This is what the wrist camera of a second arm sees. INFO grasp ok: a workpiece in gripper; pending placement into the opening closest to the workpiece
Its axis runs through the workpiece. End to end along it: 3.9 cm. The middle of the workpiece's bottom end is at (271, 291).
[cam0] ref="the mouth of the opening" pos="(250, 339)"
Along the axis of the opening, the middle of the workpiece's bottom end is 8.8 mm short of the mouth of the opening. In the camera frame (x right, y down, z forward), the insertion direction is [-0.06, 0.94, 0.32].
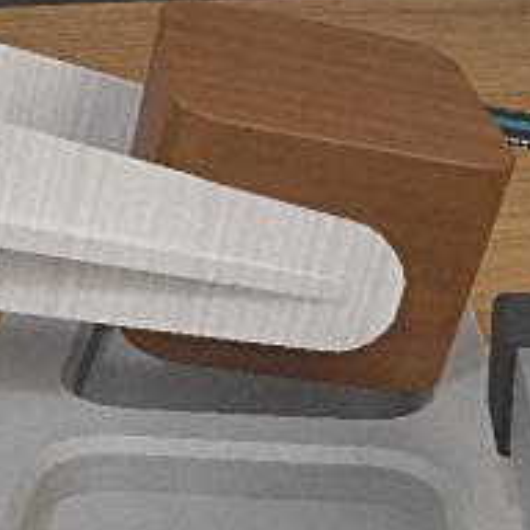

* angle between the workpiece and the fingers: 88°
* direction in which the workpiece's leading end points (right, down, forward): [-0.25, 0.86, 0.45]
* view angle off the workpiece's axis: 61°
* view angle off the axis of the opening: 68°
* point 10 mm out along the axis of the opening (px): (253, 283)
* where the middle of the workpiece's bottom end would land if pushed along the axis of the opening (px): (268, 340)
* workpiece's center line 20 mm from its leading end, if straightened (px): (276, 175)
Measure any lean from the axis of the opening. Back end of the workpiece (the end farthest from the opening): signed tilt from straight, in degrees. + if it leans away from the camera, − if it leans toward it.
-9°
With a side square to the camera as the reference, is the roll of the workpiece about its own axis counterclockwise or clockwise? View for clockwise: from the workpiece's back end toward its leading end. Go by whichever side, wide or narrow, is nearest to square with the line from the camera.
counterclockwise
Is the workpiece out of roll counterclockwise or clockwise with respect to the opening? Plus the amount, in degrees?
9° counterclockwise
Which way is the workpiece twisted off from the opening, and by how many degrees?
Counterclockwise, 9°
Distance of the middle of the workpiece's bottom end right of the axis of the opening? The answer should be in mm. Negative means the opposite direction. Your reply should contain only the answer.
3.0
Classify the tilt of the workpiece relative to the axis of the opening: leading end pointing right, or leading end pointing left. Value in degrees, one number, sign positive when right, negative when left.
-11
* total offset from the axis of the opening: 3.0 mm
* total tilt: 14°
